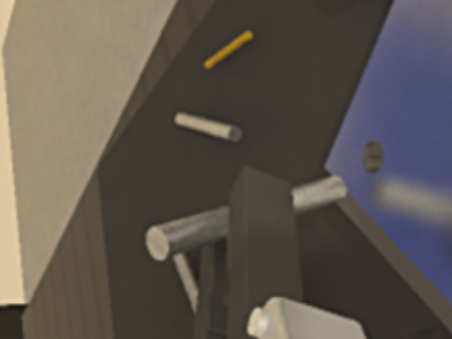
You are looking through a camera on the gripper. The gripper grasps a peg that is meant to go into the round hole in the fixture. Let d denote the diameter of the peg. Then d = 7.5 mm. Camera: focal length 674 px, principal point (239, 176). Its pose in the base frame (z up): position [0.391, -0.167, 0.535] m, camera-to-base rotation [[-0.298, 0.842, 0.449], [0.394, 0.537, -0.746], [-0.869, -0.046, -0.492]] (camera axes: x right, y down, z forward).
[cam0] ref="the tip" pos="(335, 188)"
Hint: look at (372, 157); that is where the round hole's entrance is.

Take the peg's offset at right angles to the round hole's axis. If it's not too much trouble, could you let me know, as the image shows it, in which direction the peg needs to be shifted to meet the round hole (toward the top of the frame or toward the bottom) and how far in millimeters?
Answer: Toward the top of the frame, 9.7 mm
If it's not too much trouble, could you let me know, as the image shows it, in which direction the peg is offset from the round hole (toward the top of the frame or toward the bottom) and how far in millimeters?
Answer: Toward the bottom of the frame, 9.7 mm
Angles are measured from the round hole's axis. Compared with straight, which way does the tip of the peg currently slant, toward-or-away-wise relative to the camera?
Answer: Away from the camera
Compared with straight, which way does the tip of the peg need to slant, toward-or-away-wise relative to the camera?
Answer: Toward the camera
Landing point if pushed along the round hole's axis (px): (356, 189)
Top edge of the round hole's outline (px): (373, 140)
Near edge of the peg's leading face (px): (346, 189)
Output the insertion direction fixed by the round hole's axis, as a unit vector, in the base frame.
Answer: [0.00, 0.00, -1.00]
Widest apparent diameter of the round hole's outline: 33 px
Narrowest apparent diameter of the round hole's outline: 22 px
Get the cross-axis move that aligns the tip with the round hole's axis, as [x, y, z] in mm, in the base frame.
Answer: [-11.5, 0.6, 0.0]
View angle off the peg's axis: 37.8 degrees
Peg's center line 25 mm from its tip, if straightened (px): (261, 185)
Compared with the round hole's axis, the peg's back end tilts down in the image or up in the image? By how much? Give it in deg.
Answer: 11.5 degrees down
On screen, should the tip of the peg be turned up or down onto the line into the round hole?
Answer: down
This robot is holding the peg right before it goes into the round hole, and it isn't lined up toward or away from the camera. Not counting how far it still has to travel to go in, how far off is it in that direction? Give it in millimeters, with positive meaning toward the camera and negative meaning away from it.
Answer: -6.2 mm
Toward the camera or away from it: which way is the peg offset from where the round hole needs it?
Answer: Away
